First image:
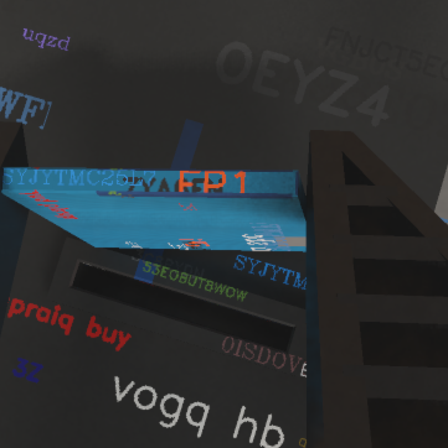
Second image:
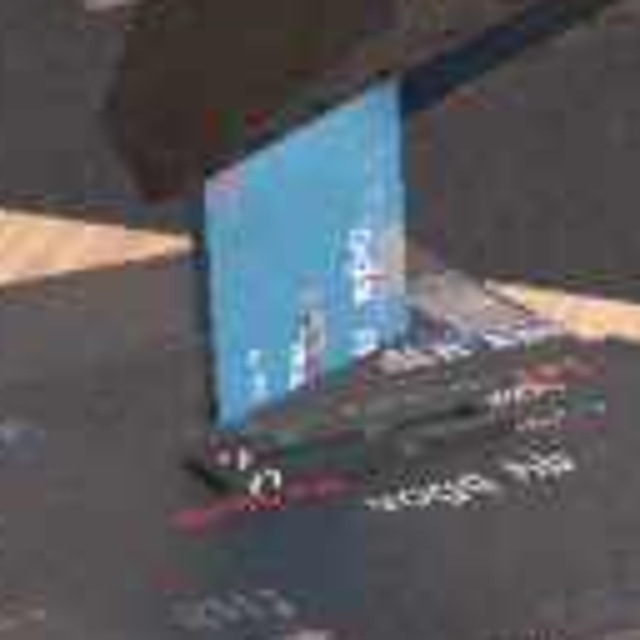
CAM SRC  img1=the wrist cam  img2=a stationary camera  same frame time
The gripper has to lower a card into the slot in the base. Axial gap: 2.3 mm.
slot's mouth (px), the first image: (181, 306)
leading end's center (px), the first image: (204, 240)
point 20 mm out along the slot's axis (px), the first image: (163, 299)
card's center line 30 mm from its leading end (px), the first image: (151, 186)
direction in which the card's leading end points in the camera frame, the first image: [0.11, 0.17, 0.98]
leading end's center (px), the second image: (307, 376)
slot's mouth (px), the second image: (351, 433)
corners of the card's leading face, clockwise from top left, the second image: (202, 422), (389, 327), (408, 332), (220, 428)
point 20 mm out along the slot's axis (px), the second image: (363, 208)
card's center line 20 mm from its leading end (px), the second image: (294, 155)
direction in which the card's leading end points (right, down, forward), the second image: [0.04, 0.91, 0.42]
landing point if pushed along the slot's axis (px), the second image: (306, 401)
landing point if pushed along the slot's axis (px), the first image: (206, 242)

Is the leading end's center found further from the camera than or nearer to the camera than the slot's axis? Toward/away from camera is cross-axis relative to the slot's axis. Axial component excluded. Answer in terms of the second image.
further

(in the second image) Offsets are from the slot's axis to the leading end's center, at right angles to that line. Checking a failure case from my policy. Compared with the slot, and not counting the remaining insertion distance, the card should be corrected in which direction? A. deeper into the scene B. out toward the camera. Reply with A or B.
B

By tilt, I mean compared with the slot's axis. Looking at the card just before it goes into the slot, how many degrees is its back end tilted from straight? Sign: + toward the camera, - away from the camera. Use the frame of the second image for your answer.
+2°

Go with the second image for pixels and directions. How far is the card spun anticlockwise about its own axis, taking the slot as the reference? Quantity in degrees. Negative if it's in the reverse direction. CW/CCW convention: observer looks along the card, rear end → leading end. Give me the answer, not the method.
15

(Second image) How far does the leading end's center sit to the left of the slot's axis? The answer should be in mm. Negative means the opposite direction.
3.9

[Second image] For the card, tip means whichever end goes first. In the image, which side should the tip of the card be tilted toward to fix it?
Left

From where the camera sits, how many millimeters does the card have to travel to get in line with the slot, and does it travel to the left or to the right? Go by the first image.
2.6 mm, to the left

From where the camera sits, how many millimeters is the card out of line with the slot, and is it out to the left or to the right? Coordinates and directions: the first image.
2.6 mm, to the right
